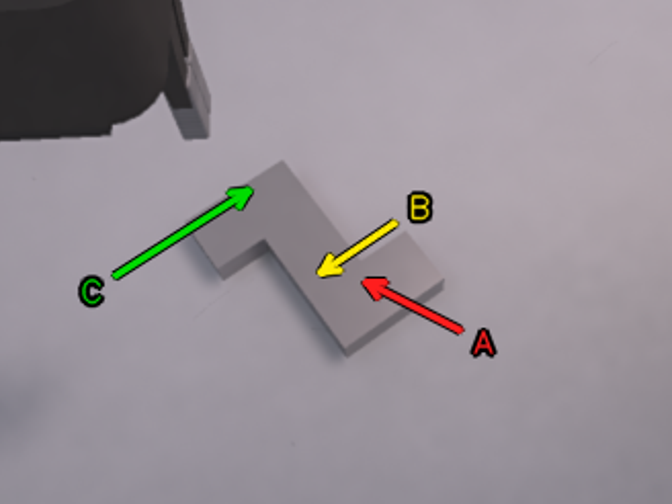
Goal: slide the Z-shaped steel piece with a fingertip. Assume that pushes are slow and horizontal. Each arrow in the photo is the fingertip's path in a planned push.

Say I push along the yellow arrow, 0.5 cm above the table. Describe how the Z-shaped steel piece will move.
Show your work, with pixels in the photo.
The push goes from (394, 223) to (321, 272).
In the photo, it goes mostly left.
The center of mass is at (313, 255).
The push's line passes below the center of mass.
Pushing left, below the center of mass, turns it clockwise.
Answer: It slides, and turns clockwise by about 20° (seen from above).
